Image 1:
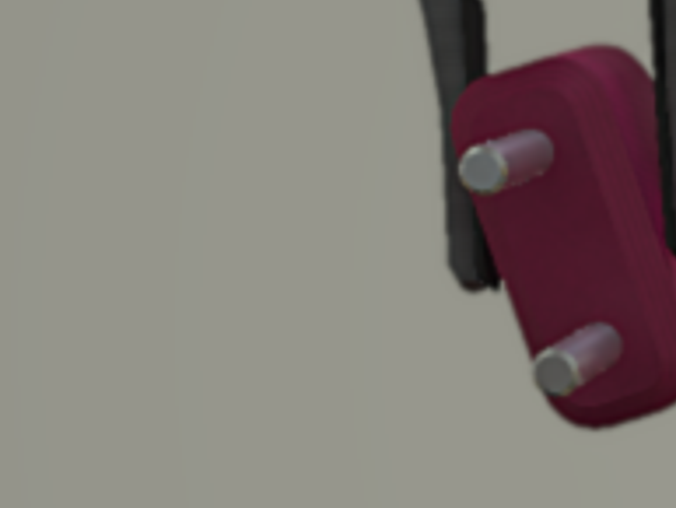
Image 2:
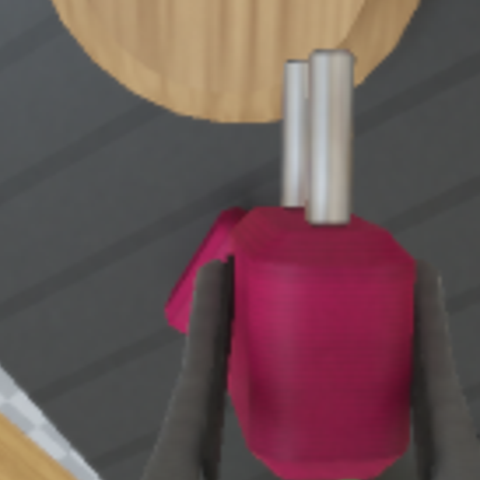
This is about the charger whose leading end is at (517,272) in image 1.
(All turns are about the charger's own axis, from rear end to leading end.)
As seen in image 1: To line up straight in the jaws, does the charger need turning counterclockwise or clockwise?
clockwise

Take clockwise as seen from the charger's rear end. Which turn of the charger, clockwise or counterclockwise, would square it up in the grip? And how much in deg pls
9° counterclockwise

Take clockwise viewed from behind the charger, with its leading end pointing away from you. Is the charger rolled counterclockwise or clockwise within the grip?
clockwise
